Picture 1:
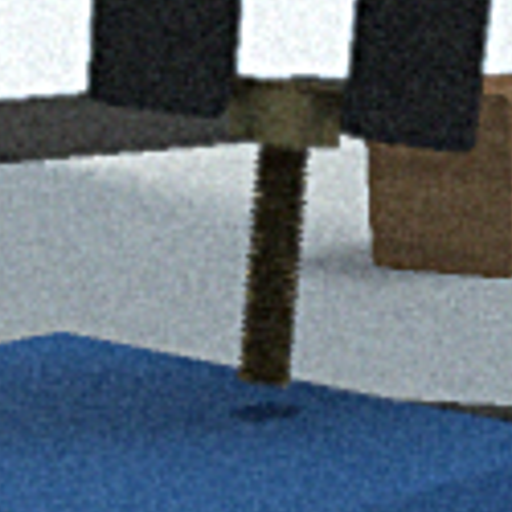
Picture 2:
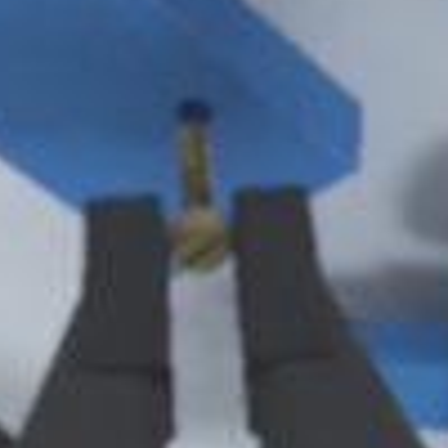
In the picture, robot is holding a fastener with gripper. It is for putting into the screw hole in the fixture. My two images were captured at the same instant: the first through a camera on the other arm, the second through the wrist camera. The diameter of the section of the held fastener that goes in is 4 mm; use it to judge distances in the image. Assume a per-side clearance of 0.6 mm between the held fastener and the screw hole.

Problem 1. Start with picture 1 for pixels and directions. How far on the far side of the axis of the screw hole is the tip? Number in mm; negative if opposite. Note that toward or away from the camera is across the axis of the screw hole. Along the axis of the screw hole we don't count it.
-1

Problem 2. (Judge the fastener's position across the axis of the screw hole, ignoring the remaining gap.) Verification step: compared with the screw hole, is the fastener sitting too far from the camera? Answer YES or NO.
NO

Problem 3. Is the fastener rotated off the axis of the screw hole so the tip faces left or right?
left
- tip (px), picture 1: (263, 381)
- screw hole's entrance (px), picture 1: (265, 412)
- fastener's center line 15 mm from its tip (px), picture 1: (281, 164)
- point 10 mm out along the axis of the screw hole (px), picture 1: (254, 272)
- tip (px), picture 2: (192, 134)
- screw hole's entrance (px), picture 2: (193, 113)
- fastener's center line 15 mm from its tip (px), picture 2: (198, 219)
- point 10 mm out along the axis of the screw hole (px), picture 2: (184, 168)
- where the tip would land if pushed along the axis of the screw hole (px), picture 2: (195, 120)
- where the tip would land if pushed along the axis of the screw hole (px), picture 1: (266, 416)

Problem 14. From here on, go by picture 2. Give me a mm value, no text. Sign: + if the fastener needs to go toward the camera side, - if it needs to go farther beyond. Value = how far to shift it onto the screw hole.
1

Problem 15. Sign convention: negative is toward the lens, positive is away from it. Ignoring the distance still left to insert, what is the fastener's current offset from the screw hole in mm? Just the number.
1
